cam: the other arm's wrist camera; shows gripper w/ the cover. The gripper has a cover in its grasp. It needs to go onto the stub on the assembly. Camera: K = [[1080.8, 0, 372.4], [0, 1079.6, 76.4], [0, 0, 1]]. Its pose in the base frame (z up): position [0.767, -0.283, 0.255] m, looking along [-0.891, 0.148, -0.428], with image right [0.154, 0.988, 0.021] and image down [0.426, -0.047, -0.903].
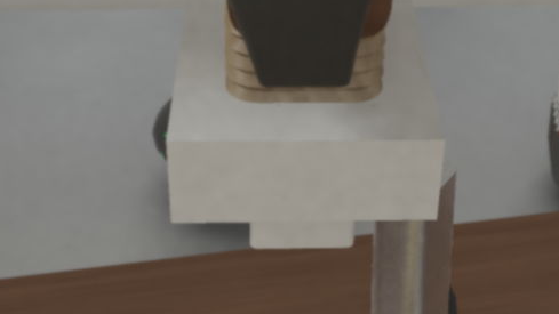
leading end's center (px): [300, 202]
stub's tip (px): [416, 177]
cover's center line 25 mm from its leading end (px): [302, 93]
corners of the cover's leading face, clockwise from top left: [252, 160], [345, 160], [353, 248], [250, 249]
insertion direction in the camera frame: [-0.02, 0.90, 0.43]
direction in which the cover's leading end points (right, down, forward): [-0.05, 0.85, 0.53]
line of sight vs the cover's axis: 51.3 degrees
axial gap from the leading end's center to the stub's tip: 1.8 mm
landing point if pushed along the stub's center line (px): [300, 210]
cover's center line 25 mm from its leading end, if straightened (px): [299, 85]

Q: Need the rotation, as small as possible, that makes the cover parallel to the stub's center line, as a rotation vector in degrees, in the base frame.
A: [1, -7, 0]

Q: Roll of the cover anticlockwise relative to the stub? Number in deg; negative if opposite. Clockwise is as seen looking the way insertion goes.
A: 31.7

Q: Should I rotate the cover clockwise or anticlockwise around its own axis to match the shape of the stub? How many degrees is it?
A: clockwise, 31.7 degrees

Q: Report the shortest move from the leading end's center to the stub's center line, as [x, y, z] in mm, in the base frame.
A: [-9.5, 24.5, 0.0]

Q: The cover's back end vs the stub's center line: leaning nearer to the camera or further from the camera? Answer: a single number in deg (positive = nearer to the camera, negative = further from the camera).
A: 6.6

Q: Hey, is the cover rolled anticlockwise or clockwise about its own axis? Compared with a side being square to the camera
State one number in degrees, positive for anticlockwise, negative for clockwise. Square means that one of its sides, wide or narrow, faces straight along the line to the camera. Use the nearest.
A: 2.1

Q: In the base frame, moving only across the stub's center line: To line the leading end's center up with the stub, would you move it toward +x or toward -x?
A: -x

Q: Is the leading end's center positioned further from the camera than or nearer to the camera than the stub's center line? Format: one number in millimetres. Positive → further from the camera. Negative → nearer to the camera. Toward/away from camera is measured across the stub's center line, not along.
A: -13.2

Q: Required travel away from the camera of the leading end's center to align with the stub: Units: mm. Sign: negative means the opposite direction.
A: 13.2

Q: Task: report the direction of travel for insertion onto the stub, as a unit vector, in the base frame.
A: [0.00, 0.00, -1.00]

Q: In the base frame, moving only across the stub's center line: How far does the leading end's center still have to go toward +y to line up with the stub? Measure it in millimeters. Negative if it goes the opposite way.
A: 24.5
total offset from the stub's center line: 26.3 mm
